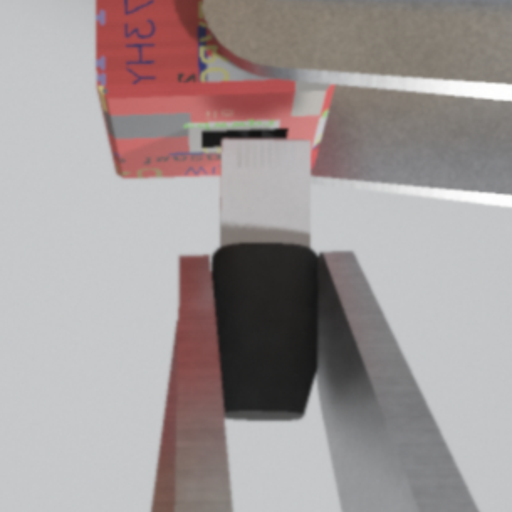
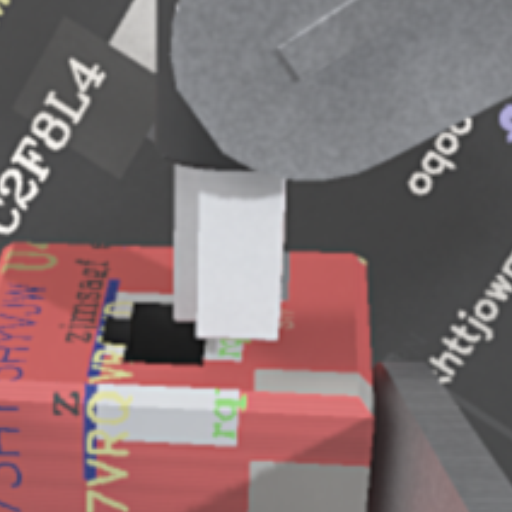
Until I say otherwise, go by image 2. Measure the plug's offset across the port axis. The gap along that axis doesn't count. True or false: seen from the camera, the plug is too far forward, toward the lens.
True

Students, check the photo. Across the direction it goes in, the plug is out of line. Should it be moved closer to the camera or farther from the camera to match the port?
Farther

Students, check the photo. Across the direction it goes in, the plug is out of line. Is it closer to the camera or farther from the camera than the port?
Closer

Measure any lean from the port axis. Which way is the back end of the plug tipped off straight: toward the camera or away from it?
The back end is tipped away from the camera.

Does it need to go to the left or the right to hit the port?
left
